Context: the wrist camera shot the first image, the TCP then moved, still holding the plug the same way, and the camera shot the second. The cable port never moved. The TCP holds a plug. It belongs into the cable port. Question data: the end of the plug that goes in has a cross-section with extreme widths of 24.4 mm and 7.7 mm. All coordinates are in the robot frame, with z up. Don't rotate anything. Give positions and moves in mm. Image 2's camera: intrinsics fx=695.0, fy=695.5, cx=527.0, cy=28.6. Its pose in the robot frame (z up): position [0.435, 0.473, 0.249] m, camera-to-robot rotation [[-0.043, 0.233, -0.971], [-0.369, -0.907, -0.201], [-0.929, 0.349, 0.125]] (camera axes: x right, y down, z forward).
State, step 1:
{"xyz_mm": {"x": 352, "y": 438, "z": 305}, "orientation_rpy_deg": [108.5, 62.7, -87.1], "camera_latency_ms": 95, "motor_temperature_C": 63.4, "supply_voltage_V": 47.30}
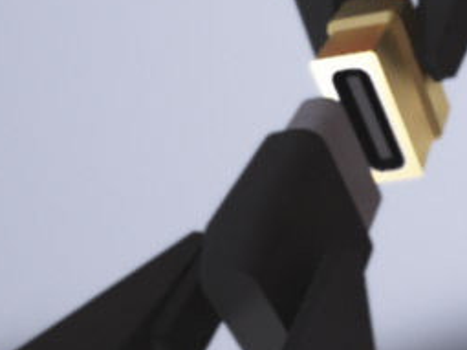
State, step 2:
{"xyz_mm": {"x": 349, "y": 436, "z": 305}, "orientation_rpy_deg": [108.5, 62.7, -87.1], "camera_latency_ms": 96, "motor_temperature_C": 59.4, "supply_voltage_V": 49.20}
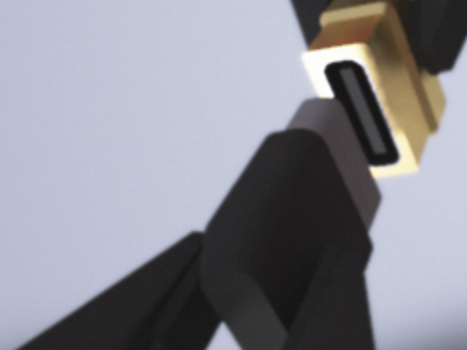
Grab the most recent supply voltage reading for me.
49.20 V
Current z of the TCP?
305 mm
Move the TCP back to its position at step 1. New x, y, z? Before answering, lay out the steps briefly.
Now at {"x": 349, "y": 436, "z": 305}
Move by {"x": 3, "y": 2, "z": 0}
x: 349 + 3 = 352
y: 436 + 2 = 438
z: 305 + 0 = 305
Answer: {"x": 352, "y": 438, "z": 305}
